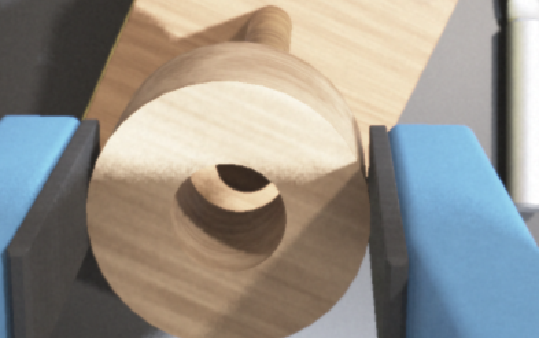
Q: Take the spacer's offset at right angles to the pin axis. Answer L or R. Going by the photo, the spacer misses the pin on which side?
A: L
